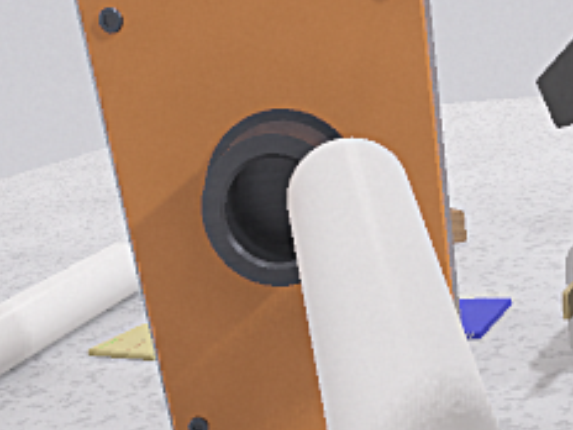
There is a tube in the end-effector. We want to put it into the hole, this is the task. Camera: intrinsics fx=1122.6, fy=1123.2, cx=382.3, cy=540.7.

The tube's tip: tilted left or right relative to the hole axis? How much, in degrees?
Left, 9 deg

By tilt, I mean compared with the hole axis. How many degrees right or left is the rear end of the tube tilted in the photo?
9° right.

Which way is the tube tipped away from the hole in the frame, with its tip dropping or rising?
rising

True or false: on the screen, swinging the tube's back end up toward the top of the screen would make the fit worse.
False

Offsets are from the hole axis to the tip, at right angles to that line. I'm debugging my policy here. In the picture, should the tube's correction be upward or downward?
Downward

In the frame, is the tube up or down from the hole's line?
It's up from the line in the frame.
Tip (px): (348, 198)
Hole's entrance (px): (275, 212)
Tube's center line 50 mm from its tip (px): (402, 394)
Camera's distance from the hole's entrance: 20.9 cm
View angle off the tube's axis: 26 deg
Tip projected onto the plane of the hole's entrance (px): (356, 158)
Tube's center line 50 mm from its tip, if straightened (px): (332, 288)
